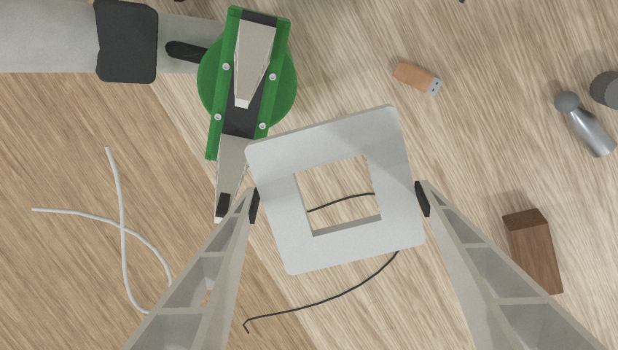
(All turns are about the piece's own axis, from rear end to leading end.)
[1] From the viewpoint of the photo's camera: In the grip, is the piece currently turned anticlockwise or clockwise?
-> Anticlockwise
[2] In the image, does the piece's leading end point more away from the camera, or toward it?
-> Away
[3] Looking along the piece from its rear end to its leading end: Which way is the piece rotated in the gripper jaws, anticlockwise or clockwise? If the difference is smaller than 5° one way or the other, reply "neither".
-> Anticlockwise
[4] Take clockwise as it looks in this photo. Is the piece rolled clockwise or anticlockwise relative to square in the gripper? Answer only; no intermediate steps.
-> Anticlockwise
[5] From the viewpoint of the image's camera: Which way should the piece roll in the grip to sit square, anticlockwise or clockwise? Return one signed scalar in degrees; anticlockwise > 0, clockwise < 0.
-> -13
